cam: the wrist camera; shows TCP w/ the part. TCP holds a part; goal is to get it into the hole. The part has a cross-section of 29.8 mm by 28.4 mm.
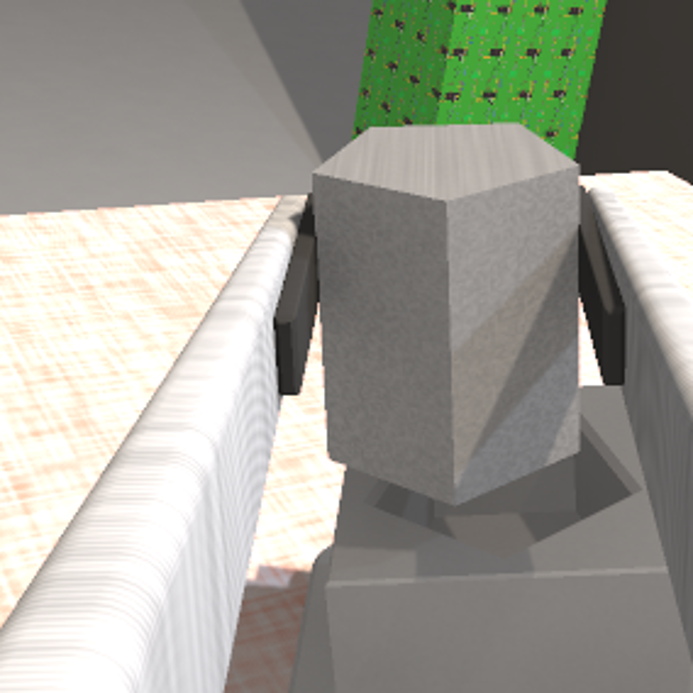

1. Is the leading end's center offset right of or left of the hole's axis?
left
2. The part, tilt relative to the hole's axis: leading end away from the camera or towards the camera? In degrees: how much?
towards, 1 degree
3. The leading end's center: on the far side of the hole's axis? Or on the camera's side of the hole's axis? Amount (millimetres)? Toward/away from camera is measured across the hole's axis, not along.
0 mm
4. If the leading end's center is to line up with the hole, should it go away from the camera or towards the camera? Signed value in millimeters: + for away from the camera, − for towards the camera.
0
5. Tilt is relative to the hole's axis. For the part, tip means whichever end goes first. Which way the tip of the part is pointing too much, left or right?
It points too much to the left.
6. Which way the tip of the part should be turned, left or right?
It should be turned to the right.
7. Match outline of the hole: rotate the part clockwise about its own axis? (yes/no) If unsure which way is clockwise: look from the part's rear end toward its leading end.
yes
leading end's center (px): [453, 434]
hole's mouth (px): [501, 471]
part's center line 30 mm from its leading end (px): [446, 203]
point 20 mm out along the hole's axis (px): [493, 324]
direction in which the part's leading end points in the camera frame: [0.02, 0.96, 0.27]
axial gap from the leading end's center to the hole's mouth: 6 mm
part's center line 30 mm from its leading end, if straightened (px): [437, 205]
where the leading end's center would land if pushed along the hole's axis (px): [455, 475]
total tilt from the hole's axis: 3 degrees
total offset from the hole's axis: 6 mm
